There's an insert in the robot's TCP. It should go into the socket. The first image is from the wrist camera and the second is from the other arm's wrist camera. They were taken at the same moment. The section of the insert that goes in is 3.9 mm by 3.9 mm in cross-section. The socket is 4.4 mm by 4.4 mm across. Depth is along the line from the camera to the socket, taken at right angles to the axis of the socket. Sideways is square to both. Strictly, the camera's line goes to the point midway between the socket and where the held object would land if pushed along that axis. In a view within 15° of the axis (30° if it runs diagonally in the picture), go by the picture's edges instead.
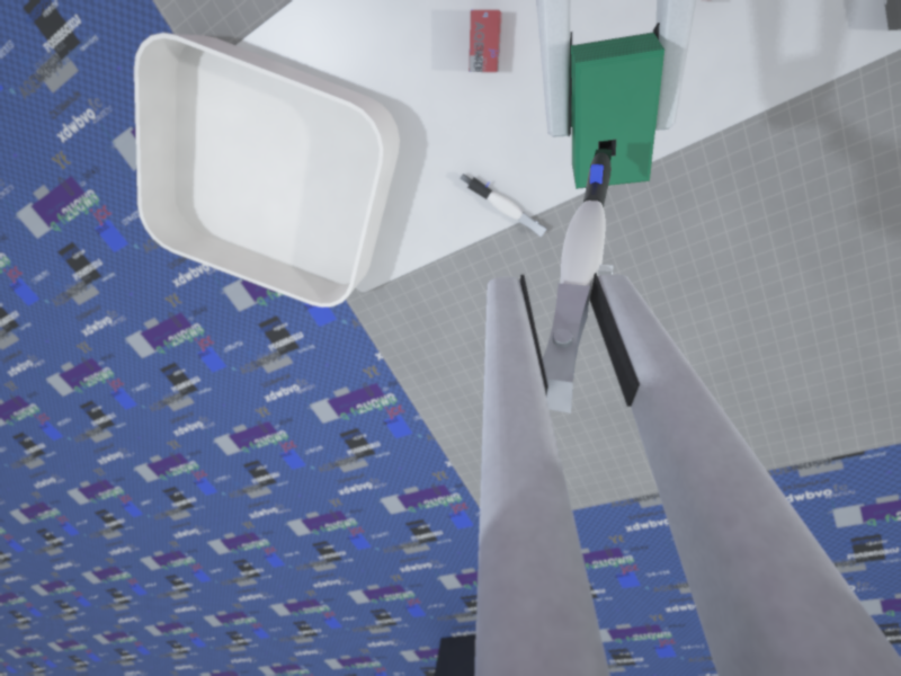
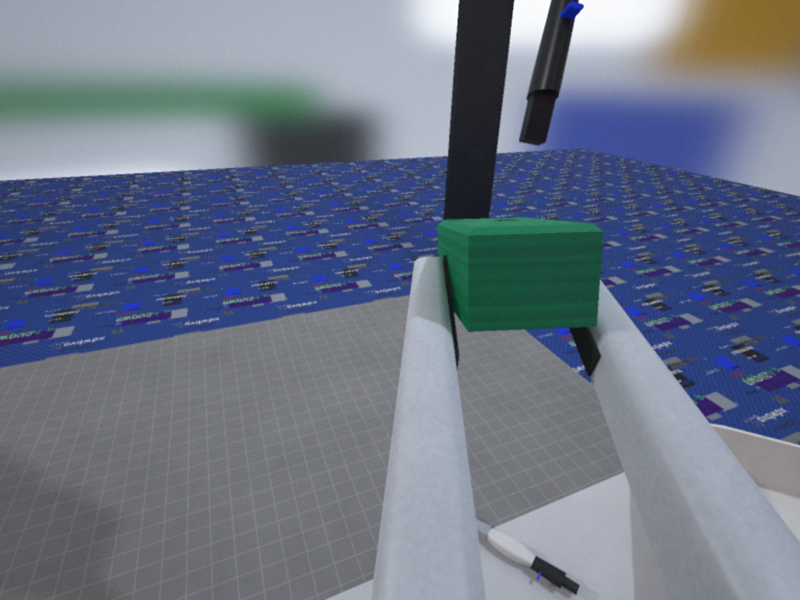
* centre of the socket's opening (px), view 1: (607,148)
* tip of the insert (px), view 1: (603,156)
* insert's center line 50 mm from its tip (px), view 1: (575,289)
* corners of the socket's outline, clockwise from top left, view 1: (598,141), (616,139), (615,155), (598,157)
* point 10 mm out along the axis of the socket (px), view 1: (612,165)
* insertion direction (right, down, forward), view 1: [0.09, -0.71, 0.70]
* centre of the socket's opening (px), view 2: (507,220)
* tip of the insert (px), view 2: (531,142)
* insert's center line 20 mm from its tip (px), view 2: (559,22)
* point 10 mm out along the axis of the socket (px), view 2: (508,167)
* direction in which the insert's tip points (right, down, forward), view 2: [-0.18, 0.96, 0.19]
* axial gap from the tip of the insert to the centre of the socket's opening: 14.0 mm
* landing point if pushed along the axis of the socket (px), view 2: (529,220)
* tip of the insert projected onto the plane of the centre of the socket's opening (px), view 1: (596,132)
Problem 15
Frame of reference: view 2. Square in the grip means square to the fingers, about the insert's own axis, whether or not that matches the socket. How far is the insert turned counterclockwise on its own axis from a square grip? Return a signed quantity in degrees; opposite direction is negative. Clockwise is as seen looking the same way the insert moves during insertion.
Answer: +7
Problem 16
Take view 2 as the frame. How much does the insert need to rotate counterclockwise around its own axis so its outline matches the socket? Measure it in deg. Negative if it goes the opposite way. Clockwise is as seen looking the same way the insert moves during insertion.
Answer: +2
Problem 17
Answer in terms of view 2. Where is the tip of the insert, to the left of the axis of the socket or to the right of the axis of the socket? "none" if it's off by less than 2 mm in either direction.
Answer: right
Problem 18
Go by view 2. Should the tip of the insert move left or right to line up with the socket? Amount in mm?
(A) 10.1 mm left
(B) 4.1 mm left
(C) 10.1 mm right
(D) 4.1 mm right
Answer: B
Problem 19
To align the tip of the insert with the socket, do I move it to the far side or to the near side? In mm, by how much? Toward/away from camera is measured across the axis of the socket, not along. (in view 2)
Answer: far side, 3.6 mm
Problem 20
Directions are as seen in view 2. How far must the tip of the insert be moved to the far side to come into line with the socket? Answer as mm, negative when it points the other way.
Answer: +3.6
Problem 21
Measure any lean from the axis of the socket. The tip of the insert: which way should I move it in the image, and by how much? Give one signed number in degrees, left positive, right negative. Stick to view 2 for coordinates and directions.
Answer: -11°
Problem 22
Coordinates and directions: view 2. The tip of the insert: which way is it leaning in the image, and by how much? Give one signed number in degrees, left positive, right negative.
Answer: 11°
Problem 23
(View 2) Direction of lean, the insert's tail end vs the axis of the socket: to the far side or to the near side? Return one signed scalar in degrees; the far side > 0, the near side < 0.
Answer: +4
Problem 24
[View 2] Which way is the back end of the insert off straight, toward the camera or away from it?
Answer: Away from the camera, by 4°.
